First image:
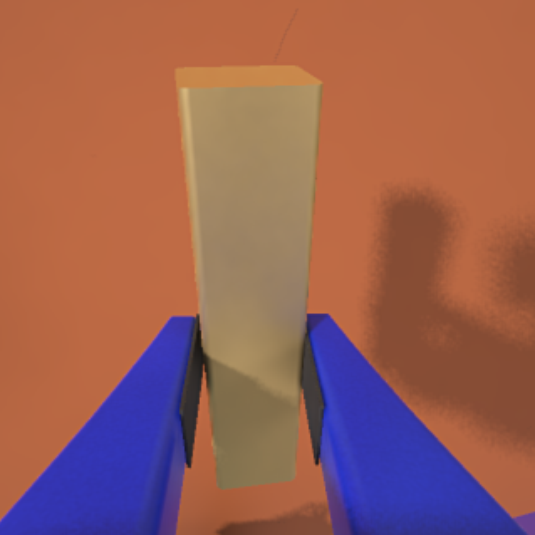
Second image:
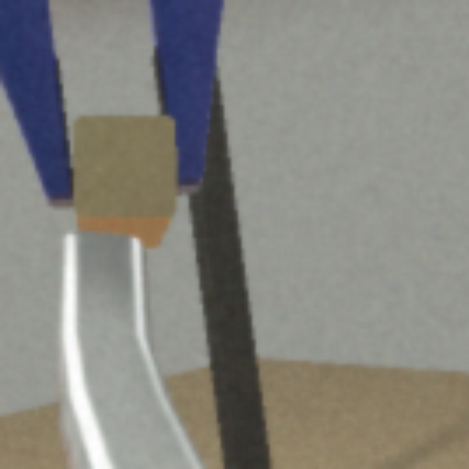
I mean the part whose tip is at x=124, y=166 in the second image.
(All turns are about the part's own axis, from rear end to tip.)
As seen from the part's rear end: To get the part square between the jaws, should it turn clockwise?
yes

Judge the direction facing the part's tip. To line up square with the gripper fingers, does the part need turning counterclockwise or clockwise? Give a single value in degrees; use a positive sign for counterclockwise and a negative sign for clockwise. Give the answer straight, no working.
6.8

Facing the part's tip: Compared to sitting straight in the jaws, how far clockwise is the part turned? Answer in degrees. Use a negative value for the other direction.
6.8

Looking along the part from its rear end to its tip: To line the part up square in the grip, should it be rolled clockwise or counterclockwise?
clockwise
